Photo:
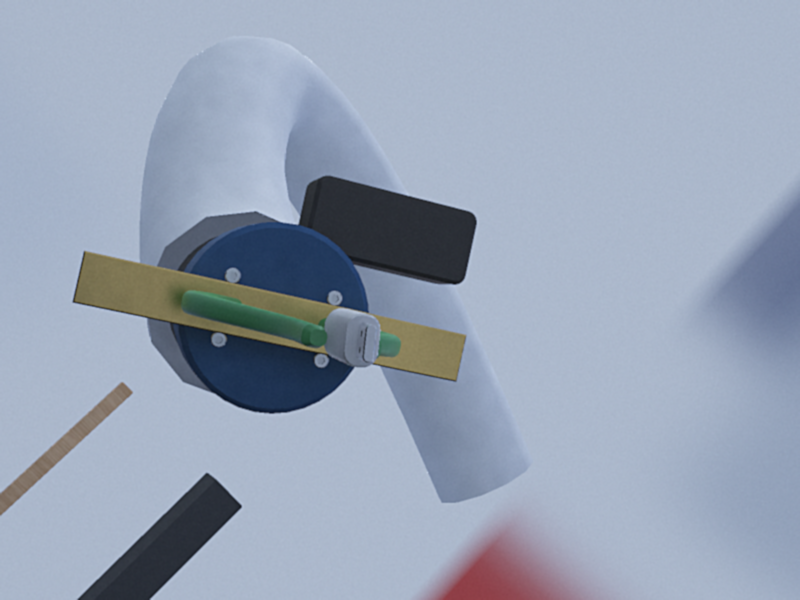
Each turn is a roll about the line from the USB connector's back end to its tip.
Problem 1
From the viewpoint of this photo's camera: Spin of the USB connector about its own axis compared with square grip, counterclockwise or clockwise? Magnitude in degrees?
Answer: Counterclockwise, 6.4°
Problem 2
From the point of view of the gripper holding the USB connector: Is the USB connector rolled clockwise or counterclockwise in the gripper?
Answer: Clockwise
